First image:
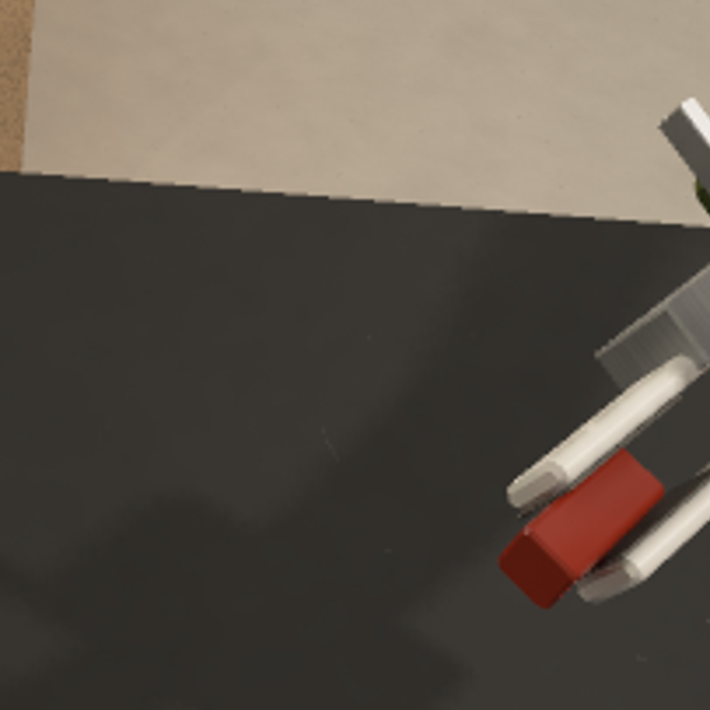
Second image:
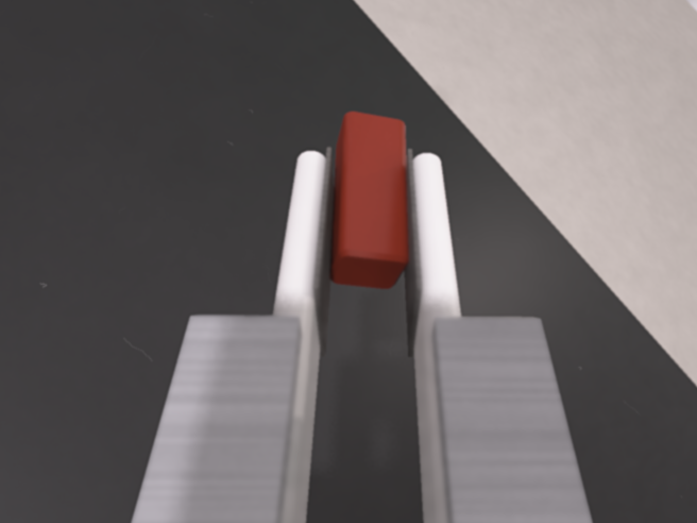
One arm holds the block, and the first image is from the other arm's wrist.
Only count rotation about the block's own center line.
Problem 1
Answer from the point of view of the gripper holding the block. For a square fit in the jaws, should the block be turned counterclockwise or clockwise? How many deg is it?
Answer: Counterclockwise, 12°
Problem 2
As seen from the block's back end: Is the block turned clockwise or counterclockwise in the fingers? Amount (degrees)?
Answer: Clockwise, 12°
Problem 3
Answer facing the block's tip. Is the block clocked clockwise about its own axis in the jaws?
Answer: No
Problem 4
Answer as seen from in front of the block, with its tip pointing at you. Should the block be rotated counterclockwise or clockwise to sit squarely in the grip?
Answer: Clockwise
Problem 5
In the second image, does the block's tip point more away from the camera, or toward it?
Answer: Away
